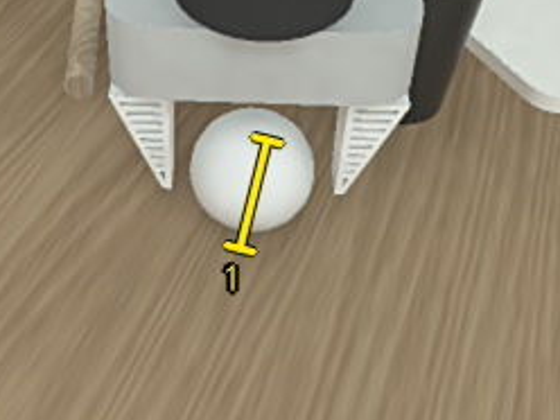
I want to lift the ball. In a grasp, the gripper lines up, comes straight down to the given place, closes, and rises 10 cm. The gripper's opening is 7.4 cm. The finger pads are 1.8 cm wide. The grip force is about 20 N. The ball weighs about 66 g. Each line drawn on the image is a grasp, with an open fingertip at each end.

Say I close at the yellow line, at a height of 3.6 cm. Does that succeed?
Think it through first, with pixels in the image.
Open fingertips: (239, 248) and (267, 140)
Way in: a finger hits the ball at (260, 110).
Answer: No.
